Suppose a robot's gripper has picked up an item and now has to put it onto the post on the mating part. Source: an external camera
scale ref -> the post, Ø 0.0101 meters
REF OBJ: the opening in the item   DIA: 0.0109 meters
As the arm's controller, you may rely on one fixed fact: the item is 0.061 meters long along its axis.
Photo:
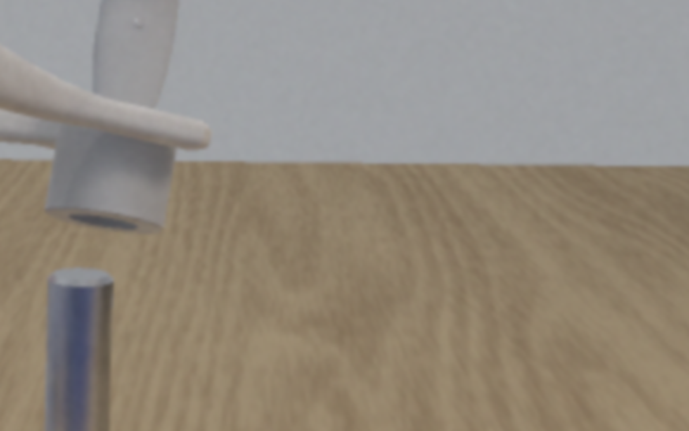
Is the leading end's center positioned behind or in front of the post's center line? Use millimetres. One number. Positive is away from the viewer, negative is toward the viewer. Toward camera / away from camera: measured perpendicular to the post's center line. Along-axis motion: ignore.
2.9
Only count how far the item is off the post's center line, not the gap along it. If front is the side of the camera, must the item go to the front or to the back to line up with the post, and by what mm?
To the front, 2.9 mm.
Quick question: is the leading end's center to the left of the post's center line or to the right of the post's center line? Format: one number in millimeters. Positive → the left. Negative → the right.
-3.3
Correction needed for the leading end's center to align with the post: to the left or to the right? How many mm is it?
3.3 mm left
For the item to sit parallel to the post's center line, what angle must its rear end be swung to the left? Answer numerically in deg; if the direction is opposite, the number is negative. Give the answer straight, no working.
8
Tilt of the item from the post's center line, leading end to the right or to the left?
Left
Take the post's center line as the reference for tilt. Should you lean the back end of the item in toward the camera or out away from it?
toward
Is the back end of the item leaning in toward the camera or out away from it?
away
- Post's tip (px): (80, 273)
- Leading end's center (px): (103, 221)
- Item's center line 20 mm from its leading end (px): (125, 93)
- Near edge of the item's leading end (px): (107, 213)
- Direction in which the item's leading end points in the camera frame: [-0.17, 0.98, -0.07]
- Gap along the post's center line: 7.6 mm
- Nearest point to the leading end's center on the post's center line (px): (81, 224)
